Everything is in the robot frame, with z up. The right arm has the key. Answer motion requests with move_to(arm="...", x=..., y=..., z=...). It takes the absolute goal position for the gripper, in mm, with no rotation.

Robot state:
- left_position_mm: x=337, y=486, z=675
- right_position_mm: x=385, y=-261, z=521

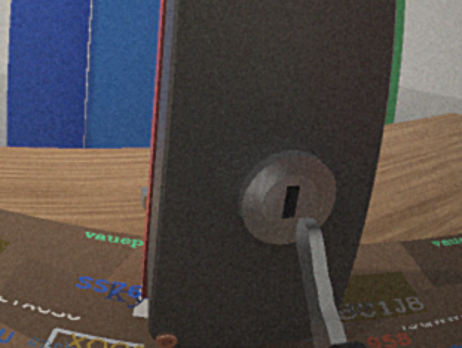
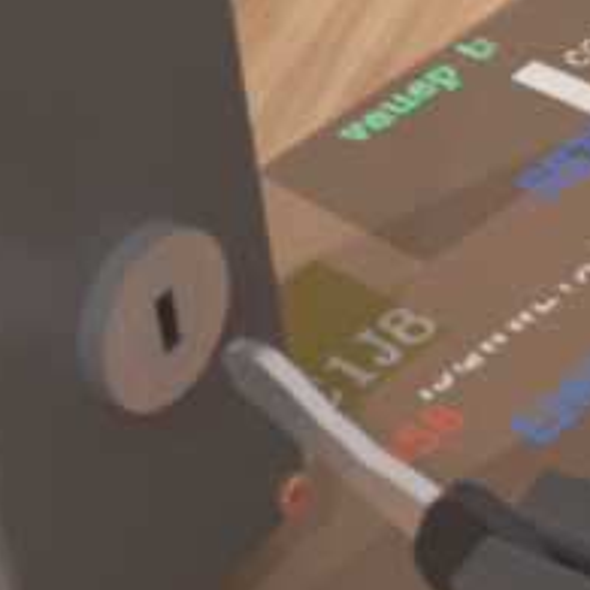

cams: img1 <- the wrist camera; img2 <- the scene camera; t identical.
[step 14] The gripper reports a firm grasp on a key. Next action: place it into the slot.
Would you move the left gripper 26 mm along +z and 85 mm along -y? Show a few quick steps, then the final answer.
Now at x=337, y=486, z=675
Move by x=0, y=-85, z=26
x: 337 + 0 = 337
y: 486 - 85 = 401
z: 675 + 26 = 701
Answer: move_to(arm="left", x=337, y=401, z=701)
